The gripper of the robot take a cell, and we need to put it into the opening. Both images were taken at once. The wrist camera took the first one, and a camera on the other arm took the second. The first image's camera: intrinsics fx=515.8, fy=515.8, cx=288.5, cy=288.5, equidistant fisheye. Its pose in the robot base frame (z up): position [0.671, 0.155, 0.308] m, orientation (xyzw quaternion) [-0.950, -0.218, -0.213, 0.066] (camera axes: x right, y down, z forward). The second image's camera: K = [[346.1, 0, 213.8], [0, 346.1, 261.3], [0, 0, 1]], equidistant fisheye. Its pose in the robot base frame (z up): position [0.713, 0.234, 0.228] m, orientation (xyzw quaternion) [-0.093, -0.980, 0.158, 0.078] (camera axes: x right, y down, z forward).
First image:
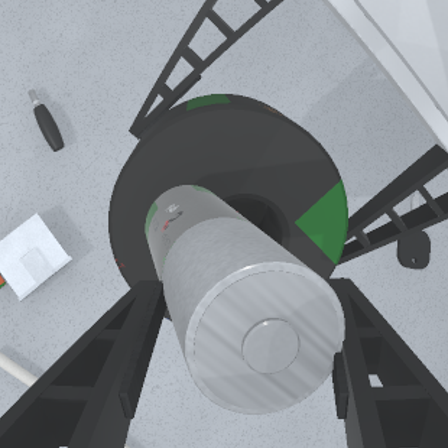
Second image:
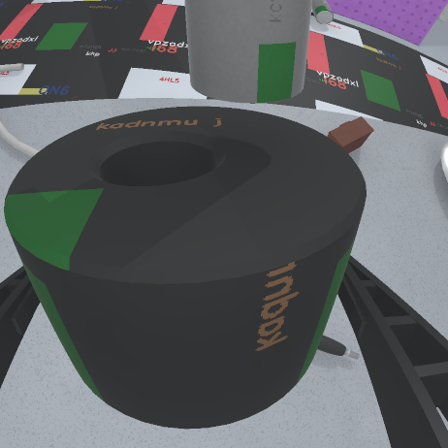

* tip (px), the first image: (187, 226)
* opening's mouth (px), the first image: (244, 238)
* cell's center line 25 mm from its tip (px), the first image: (204, 251)
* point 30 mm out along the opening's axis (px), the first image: (256, 283)
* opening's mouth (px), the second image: (156, 153)
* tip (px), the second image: (247, 81)
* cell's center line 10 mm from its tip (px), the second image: (247, 31)
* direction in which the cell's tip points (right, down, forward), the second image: [0.03, 0.62, 0.78]
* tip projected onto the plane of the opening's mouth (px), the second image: (244, 142)
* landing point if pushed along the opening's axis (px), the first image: (187, 211)

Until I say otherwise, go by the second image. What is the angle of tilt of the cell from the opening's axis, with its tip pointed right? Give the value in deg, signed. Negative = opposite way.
2

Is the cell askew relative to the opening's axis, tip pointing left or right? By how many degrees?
2° right

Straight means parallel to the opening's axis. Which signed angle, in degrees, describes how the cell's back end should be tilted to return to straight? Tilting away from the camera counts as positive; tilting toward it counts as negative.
+11°

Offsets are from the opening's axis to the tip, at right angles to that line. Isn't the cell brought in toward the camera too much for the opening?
No

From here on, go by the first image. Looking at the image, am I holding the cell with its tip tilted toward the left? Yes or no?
Yes

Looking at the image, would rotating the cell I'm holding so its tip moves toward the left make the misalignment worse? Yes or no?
Yes
